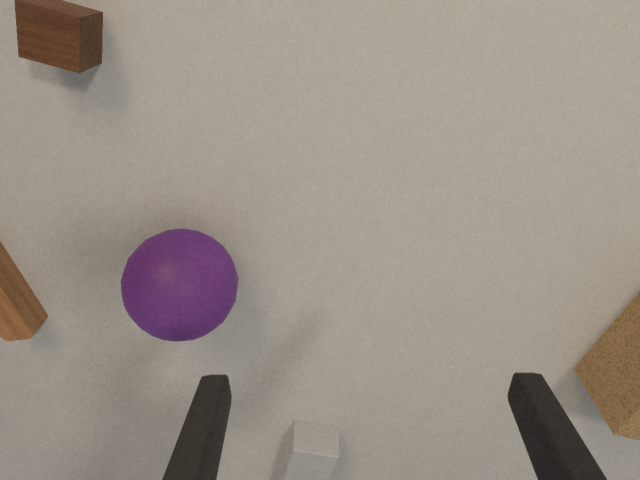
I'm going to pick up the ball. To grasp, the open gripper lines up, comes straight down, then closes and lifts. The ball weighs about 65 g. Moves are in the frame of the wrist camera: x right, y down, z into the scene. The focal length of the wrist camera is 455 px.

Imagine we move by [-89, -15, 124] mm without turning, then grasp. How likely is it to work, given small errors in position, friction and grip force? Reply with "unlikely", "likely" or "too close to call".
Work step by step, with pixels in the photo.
Open fingertips: [110, 285] and [248, 283]
Their height above the table: 27 mm
Way in: clear.
The fingers overlap it by 33 mm from their tips.
Width at the pads: 59 mm
Once gripped, the pads press on it head-on.
Weight: about 65 g
Center of mass: [181, 284], 2 mm horizontally from the middle of where it's gripped
The pads can hold that.
Answer: likely

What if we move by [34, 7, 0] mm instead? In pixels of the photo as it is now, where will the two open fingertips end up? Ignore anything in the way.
[356, 412] and [638, 410]

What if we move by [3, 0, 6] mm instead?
[246, 379] and [513, 378]
